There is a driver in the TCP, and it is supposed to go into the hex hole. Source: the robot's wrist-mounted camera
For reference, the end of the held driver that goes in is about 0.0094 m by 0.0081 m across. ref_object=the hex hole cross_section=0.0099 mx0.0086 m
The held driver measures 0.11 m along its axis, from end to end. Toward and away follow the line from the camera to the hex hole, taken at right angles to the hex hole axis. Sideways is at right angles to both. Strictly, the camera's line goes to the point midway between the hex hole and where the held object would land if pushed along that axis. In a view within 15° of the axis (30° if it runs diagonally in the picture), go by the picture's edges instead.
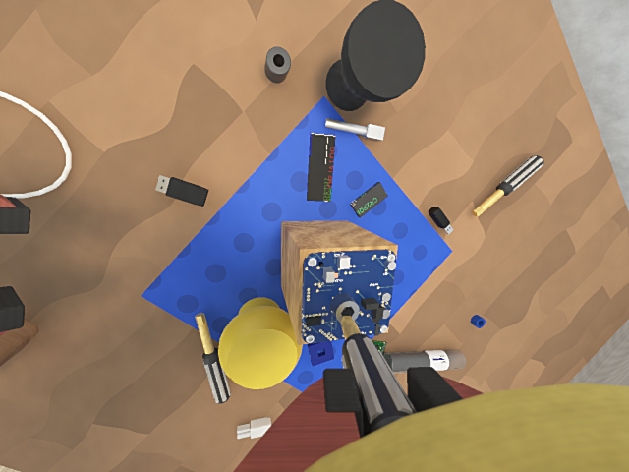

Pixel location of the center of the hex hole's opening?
(347, 312)
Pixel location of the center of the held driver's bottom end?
(347, 321)
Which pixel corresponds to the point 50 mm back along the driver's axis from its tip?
(359, 353)
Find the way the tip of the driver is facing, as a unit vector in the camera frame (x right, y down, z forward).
[-0.01, 0.04, 1.00]
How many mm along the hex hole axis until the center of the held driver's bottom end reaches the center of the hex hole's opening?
2.6 mm
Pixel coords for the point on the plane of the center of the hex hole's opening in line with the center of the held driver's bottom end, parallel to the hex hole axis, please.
(345, 319)
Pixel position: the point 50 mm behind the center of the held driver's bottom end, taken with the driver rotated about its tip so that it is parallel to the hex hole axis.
(384, 378)
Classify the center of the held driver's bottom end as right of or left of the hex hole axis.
Left
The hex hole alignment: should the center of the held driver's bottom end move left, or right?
Right
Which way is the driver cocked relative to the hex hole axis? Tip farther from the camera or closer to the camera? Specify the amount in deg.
Farther, 21°
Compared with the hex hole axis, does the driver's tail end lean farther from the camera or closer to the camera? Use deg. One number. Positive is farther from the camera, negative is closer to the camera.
-21
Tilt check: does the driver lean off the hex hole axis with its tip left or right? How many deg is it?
Right, 3°
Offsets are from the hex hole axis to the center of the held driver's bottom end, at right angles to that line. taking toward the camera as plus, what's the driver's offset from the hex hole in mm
-3.5 mm
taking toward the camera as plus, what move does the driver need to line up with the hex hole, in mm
+3.5 mm
